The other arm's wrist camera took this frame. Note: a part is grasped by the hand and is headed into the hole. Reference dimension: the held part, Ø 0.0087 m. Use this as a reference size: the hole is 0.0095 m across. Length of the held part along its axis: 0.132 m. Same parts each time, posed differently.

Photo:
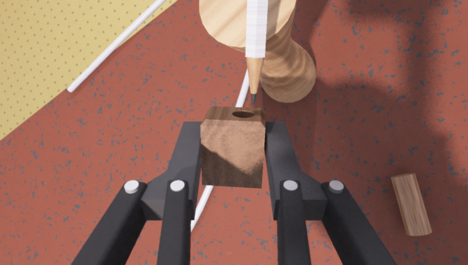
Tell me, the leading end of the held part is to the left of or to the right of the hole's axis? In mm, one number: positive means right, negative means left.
+4
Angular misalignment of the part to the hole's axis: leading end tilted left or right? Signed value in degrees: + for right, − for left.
-0.1
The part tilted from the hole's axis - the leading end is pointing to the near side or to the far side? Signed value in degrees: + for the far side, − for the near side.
0.0
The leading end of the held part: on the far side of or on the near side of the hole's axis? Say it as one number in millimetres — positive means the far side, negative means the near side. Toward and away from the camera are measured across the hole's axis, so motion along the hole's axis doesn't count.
+2
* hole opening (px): (243, 114)
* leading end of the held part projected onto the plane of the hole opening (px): (252, 112)
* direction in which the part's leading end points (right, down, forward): [-0.02, 0.92, 0.38]

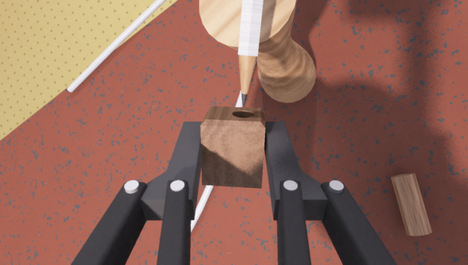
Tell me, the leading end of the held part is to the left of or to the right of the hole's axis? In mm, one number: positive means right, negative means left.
0
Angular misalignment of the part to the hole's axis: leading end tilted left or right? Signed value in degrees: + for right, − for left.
-3.4
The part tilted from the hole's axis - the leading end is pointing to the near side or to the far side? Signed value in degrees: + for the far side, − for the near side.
-6.9
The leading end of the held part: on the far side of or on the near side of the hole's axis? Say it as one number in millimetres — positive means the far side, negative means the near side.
-3
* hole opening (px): (243, 114)
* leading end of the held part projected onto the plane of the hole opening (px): (243, 116)
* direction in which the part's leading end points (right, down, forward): [-0.08, 0.96, 0.27]

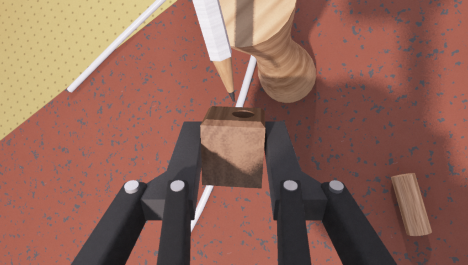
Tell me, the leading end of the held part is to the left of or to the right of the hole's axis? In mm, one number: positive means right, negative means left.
-4
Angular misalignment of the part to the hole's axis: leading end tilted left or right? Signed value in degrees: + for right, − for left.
+13.6
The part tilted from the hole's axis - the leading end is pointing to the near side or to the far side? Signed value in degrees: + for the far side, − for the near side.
+16.4
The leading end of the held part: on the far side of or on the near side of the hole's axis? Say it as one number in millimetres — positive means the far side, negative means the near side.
-4
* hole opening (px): (243, 114)
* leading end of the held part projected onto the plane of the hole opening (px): (233, 117)
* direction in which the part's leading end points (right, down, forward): [0.22, 0.76, 0.61]
